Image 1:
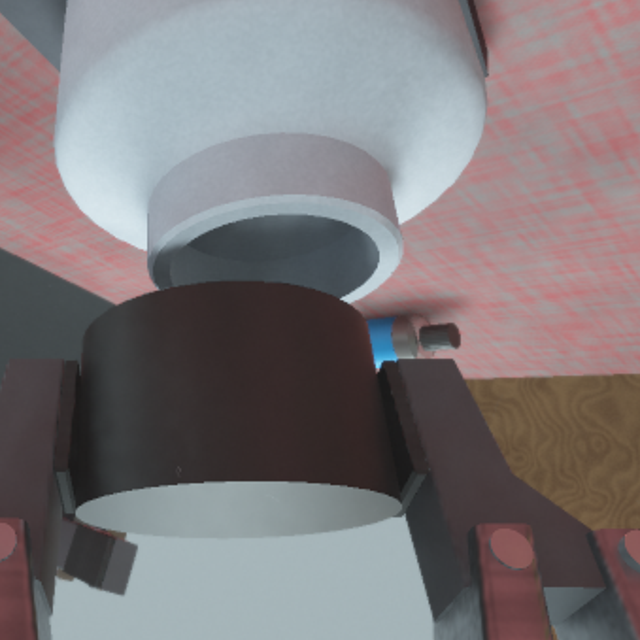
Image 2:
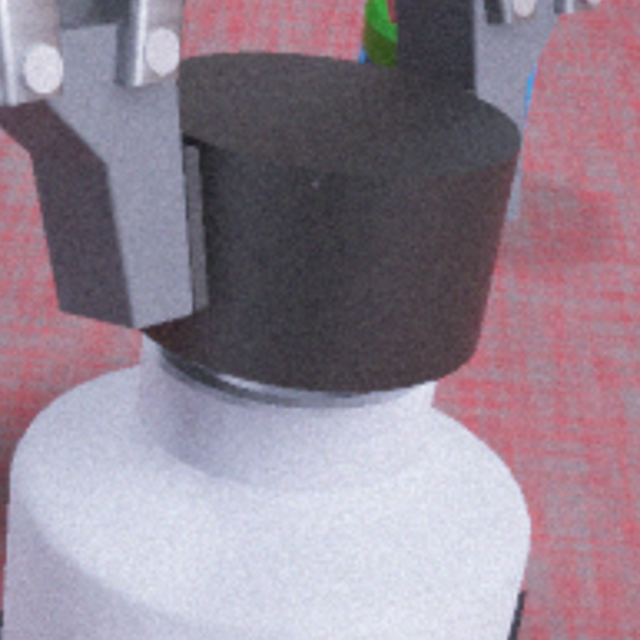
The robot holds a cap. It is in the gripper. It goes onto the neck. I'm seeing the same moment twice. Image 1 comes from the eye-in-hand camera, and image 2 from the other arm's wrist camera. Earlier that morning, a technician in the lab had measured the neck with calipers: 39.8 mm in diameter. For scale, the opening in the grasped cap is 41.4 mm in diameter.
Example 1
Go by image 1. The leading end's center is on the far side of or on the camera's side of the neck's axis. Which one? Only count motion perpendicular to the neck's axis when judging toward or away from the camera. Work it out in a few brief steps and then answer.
Image 1: leading end at (222, 345), neck at (272, 270)
Image 2: leading end at (297, 309), neck at (291, 340)
Let g be the gap along the axis, d the offset away from image 1's camera, and s the offset to the right in image 1
s ≈ -8.9 mm
In image 1 it looks 11.2 mm out along the axis: 0.88 g + 0.48 d + 0.02 s = 11.2
In image 2 it looks 0.3 mm across the axis (right is positive): 0.83 d + 0.55 s = 0.3
Solving: g = 9.5 mm, d = 6.3 mm
Answer: far side
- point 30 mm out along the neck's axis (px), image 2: (322, 126)
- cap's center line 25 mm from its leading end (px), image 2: (327, 117)
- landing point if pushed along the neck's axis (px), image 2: (288, 376)
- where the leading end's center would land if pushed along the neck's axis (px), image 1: (218, 292)
